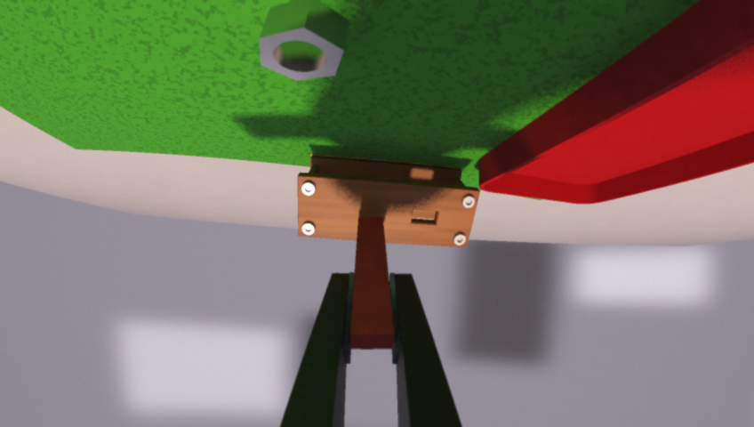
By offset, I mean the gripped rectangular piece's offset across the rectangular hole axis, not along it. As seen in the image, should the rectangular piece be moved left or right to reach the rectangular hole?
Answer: Right
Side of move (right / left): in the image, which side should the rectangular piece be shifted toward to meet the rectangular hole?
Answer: Right
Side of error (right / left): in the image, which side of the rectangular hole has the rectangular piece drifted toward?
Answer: Left
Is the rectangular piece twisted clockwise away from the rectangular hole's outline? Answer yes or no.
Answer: No
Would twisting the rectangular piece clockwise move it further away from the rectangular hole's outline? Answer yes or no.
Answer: No
